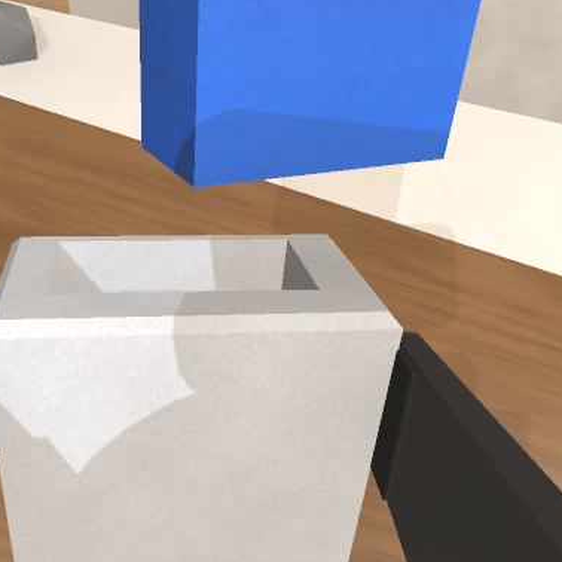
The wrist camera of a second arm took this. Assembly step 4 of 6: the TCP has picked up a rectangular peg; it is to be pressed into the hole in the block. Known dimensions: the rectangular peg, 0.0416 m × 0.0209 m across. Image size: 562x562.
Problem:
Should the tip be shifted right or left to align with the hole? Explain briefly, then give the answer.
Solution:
Tip at (290, 153), hole at (179, 264)
Gap along the axis ≈ 18.5 mm
Pushed straight in, it lands at (278, 263)
Its miss has a component of 98.1 px right
Scale that way ≈ 5.93 px/mm
Offset = 98.1 / 5.93 = 16.5 mm
Answer: Left
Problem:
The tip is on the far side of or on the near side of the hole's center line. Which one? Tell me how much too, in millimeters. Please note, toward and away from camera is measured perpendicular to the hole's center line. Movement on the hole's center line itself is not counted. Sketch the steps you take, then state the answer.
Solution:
Tip at (290, 153), hole at (179, 264)
Gap along the axis ≈ 18.5 mm
Pushed straight in, it lands at (278, 263)
Its miss has a component of 6.2 px to the far side
Scale that way ≈ 2.36 px/mm
Offset = 6.2 / 2.36 = 2.6 mm
Answer: Far side, 2.6 mm
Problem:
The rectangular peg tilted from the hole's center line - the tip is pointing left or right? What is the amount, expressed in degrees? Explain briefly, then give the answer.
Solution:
Tip at (290, 153)
10 mm back along its center line: (298, 84)
If it were straight, that would be at (298, 83)
The difference has a component of 0.6 px left
At about 6.87 px/mm, that's 0.6 / 6.87 = 0.1 mm
Its back end leans asin(0.1 / 10) = 1° that way, so its tip points right
Answer: Right, 1°
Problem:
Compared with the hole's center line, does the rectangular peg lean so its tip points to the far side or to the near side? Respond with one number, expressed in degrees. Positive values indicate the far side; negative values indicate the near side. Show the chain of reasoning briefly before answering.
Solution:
Tip at (290, 153)
10 mm back along its center line: (298, 84)
If it were straight, that would be at (298, 83)
The difference has a component of 0.3 px to the near side
At about 1.14 px/mm, that's 0.3 / 1.14 = 0.3 mm
Its back end leans asin(0.3 / 10) = 2° that way, so its tip points to the far side
Answer: 2
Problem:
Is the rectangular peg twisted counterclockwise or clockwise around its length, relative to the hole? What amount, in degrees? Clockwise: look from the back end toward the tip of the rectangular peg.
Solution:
Counterclockwise, 17°
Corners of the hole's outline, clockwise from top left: (57, 241), (287, 239), (319, 289), (47, 294)
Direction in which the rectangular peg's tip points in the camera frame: [-0.02, 0.84, 0.54]
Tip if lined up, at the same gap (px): (182, 151)
